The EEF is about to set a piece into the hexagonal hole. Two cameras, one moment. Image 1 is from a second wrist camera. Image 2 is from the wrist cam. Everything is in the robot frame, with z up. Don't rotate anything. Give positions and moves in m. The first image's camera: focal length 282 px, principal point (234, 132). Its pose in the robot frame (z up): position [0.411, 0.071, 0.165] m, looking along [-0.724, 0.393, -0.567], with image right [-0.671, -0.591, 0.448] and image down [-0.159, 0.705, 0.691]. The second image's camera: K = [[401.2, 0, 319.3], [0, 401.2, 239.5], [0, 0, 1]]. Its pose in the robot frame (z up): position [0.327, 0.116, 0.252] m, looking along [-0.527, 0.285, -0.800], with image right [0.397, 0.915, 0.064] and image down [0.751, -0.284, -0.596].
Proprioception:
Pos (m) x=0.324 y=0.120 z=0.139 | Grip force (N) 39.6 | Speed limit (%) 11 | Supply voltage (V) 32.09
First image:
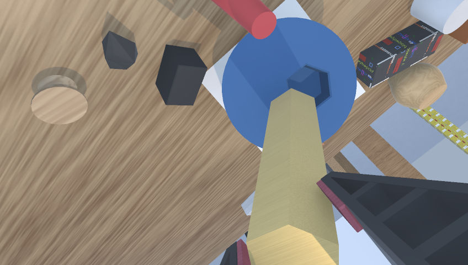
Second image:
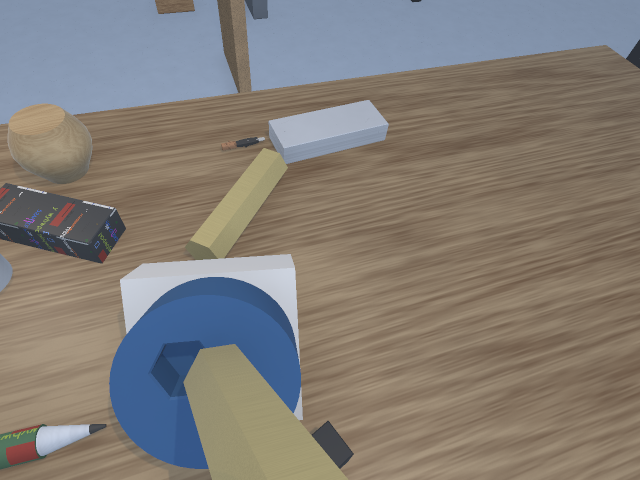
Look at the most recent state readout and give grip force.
39.6 N
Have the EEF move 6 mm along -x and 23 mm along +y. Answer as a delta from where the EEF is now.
x=-0.006 y=0.023 z=0.000
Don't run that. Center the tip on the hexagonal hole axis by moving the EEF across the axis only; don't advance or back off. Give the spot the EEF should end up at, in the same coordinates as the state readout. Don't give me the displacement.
x=0.320 y=0.103 z=0.138
